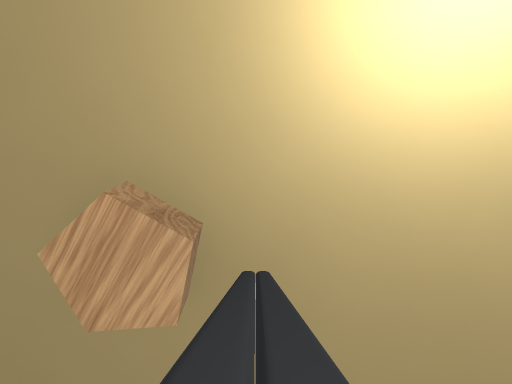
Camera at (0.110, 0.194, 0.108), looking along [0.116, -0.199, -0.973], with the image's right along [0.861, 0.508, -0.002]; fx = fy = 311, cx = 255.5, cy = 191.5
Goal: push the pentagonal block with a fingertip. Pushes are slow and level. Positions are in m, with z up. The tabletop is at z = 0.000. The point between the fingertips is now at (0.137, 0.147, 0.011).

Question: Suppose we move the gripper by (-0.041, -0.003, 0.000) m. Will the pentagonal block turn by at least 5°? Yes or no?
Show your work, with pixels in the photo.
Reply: The push goes from (255, 280) to (143, 229).
In the photo, it goes mostly left.
The center of mass is at (130, 259).
The push's line passes above the center of mass.
Pushing left, above the center of mass, turns it counterclockwise.
Answer: Yes
